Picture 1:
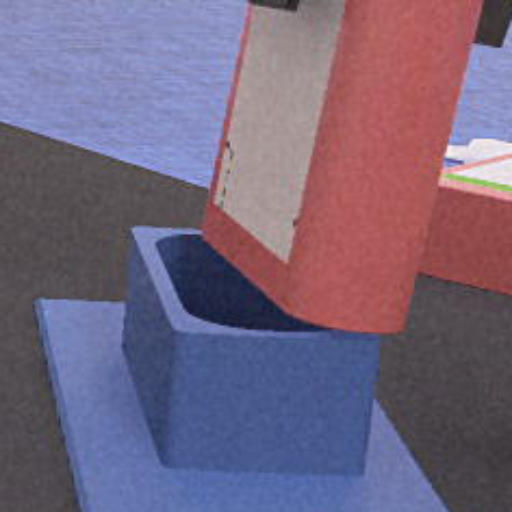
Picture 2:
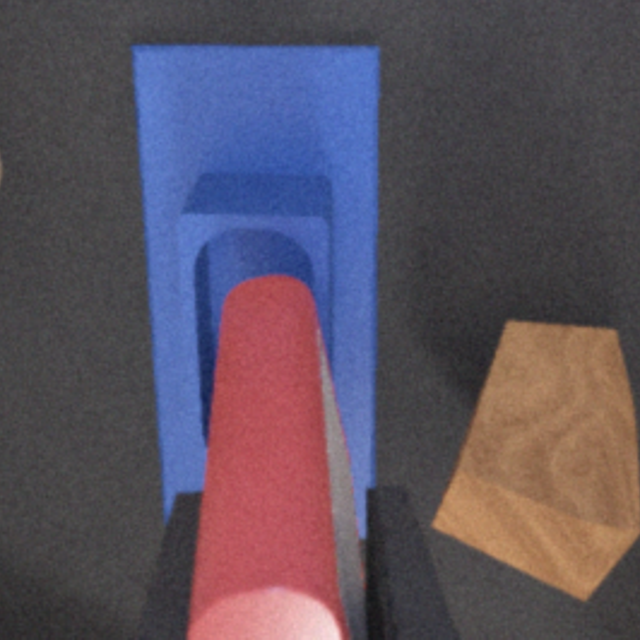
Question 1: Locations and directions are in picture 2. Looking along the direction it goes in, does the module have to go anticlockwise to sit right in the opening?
No
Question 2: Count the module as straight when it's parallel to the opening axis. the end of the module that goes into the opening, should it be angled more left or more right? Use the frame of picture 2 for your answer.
right
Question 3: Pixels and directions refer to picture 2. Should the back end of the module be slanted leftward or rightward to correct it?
It should be slanted leftward.
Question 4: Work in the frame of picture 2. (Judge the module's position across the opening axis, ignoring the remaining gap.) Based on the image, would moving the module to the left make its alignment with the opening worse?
No
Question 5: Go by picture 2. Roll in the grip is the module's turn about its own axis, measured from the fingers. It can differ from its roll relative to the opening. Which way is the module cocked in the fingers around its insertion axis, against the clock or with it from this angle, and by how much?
Against the clock, 10.6°
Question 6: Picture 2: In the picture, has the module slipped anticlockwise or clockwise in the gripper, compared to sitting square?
anticlockwise
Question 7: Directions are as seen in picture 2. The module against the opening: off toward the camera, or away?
away
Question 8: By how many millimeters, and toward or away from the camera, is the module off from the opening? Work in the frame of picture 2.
3 mm away from the camera.
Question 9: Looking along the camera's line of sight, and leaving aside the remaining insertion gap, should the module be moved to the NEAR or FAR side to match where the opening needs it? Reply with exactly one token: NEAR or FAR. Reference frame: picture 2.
NEAR
